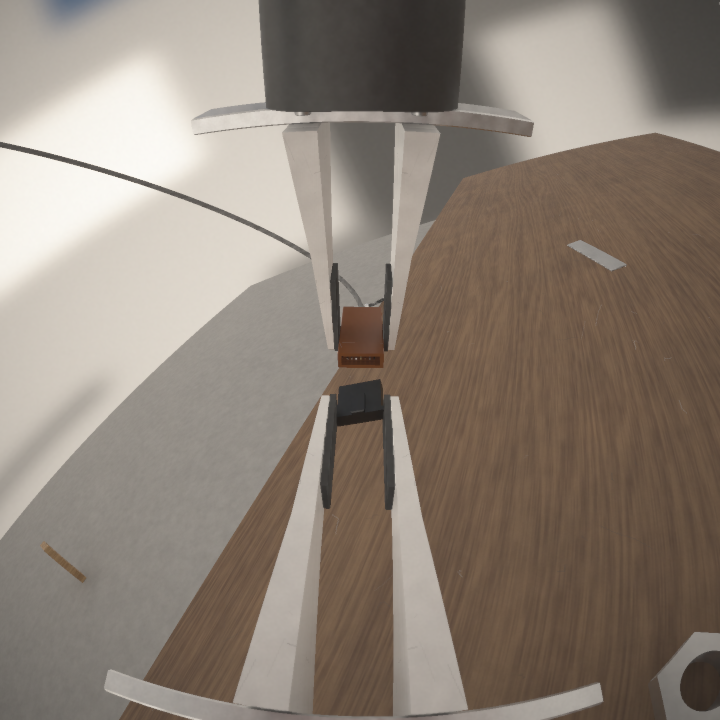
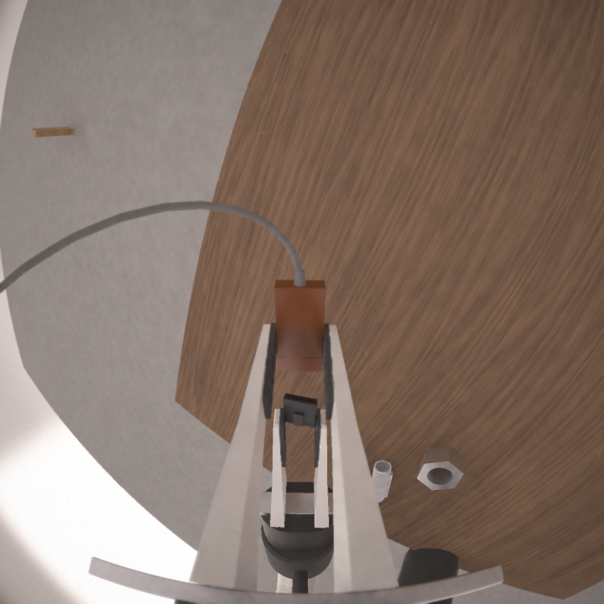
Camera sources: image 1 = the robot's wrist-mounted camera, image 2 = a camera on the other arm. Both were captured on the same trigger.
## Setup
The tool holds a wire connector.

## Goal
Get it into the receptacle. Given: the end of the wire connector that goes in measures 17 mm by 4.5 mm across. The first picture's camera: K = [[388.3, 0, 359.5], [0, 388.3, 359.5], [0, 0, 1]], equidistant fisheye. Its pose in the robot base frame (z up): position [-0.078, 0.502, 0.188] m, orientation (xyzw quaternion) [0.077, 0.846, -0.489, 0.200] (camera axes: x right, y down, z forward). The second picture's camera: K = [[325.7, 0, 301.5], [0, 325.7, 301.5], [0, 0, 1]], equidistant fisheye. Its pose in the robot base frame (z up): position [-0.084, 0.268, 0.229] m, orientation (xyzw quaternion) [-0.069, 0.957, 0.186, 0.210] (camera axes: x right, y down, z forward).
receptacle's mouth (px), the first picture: (360, 360)
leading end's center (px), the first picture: (360, 386)
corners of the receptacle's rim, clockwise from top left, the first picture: (341, 356), (380, 356), (379, 365), (341, 364)
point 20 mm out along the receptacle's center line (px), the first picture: (359, 390)
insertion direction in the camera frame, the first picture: [0.02, -0.60, 0.80]
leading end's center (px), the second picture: (300, 398)
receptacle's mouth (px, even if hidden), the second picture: (299, 365)
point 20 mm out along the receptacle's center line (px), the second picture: (299, 395)
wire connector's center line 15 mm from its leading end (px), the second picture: (300, 417)
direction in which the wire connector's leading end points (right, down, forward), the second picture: [0.01, -0.88, -0.48]
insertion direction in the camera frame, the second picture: [0.01, -0.88, -0.48]
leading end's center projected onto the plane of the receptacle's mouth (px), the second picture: (300, 368)
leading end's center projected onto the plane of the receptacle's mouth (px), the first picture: (361, 356)
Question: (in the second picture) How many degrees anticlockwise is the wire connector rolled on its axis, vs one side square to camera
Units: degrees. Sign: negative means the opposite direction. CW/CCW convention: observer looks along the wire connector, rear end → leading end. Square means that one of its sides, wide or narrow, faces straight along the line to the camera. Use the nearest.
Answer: 15
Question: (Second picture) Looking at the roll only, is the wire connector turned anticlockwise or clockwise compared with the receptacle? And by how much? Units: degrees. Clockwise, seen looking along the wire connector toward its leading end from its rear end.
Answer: anticlockwise, 14 degrees
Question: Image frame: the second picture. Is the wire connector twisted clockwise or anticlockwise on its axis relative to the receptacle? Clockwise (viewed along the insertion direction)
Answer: anticlockwise
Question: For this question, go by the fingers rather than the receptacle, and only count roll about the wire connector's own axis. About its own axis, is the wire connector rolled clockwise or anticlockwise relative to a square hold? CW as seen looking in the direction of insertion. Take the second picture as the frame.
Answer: anticlockwise
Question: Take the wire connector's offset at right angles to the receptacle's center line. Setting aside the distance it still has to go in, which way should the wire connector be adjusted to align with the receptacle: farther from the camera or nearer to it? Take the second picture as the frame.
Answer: Farther
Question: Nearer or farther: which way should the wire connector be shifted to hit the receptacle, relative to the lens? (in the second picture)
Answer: Farther
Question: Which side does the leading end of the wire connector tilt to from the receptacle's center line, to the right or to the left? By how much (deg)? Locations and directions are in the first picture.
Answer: 0 degrees
